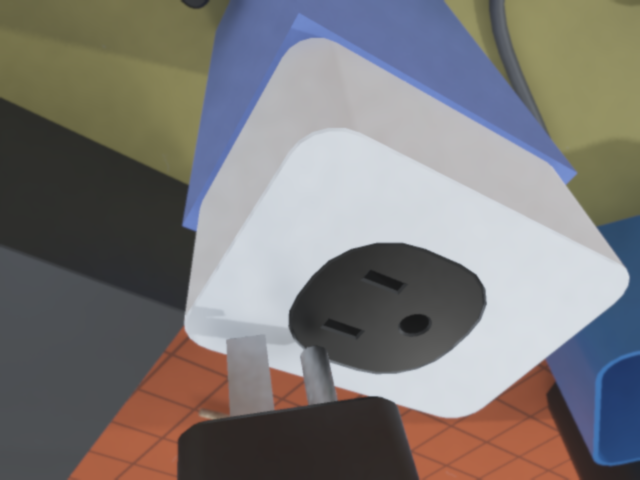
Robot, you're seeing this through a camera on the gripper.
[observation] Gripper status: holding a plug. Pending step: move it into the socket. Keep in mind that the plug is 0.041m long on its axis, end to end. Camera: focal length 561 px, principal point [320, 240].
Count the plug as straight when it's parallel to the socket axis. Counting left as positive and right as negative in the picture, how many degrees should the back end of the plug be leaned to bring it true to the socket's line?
5°
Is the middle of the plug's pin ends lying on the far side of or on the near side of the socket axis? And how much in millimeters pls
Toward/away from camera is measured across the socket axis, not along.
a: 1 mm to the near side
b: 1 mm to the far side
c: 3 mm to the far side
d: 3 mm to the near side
c
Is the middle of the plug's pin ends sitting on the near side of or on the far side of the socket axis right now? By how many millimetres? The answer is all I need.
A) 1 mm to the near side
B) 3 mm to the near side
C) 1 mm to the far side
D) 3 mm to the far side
D
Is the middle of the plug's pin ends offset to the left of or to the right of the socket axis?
Left
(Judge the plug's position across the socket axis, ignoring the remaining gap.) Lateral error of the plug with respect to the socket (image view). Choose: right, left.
Left
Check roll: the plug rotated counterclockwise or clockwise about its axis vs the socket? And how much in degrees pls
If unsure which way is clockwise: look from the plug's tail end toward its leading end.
Counterclockwise, 31 degrees
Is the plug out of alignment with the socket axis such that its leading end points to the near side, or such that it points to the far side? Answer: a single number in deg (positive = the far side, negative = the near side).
-3
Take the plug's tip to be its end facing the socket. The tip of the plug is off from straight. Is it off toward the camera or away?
toward
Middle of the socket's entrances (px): [387, 315]
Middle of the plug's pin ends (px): [279, 356]
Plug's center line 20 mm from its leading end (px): [294, 470]
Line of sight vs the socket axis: 49 degrees
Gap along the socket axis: 3 mm
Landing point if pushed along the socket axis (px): [278, 342]
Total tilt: 6 degrees
